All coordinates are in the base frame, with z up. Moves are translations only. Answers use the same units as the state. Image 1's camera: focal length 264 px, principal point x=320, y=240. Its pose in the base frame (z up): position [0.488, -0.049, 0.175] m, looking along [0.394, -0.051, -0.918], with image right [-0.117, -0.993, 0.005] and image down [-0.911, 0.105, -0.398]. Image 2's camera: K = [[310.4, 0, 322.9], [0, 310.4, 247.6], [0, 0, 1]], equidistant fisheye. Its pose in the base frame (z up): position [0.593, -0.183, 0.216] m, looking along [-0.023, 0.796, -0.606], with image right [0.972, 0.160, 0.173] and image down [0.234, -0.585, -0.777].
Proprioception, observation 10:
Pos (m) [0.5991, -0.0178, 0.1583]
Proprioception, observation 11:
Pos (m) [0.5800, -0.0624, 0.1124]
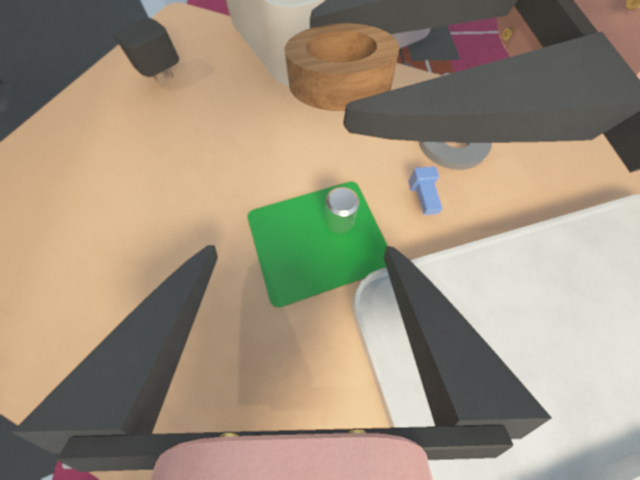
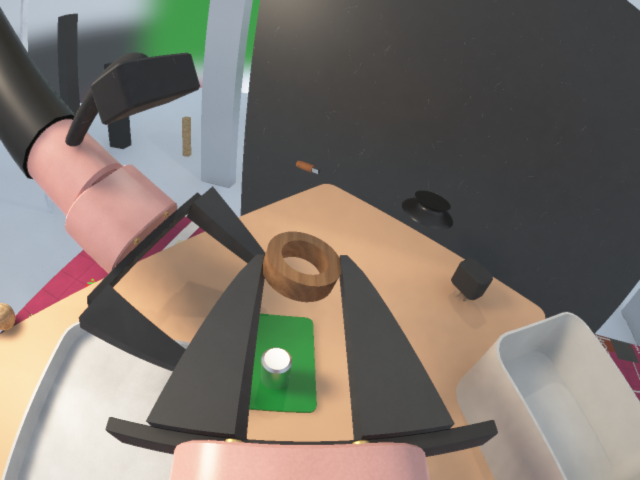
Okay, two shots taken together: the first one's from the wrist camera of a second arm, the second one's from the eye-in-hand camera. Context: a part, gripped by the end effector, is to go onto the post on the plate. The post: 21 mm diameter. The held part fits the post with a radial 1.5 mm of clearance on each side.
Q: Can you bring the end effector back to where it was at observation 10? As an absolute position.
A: [0.5991, -0.0178, 0.1583]

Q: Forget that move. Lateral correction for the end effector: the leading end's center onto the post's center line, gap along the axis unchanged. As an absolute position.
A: [0.5755, -0.0691, 0.1124]

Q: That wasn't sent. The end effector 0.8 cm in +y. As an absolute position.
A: [0.5800, -0.0544, 0.1124]
